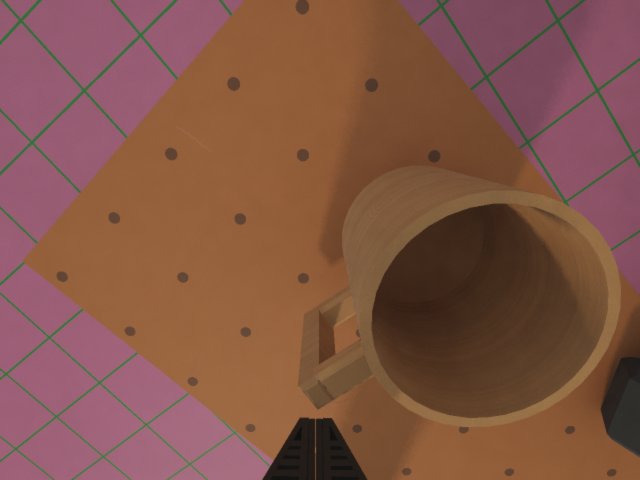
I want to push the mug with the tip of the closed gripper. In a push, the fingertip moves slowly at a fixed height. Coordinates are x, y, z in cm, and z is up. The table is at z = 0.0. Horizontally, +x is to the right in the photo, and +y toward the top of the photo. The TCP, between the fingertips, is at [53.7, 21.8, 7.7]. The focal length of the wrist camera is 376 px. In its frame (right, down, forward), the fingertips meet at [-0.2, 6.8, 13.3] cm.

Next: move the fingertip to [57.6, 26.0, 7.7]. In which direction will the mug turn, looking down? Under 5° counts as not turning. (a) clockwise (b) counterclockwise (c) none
c

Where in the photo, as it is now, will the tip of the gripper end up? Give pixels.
[437, 325]

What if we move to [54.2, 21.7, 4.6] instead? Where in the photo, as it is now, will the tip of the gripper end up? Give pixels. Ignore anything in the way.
[329, 380]

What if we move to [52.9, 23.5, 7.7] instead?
[294, 392]

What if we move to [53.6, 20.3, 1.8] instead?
[315, 370]

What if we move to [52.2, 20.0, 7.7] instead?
[276, 473]

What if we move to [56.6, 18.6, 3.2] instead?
[375, 417]

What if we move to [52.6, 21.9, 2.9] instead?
[294, 354]

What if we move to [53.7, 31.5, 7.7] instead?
[314, 150]
